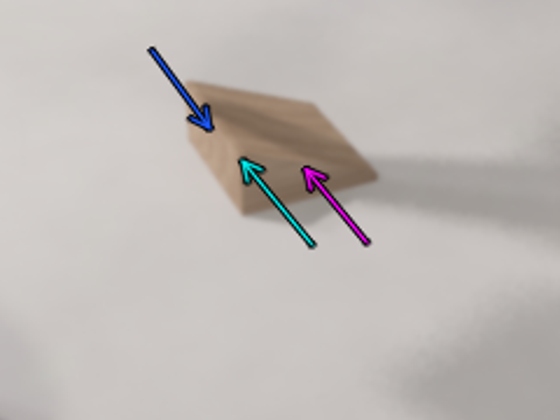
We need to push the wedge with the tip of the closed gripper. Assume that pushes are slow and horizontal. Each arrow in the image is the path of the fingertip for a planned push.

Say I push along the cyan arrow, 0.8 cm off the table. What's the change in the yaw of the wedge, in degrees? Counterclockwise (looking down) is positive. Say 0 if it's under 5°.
-14
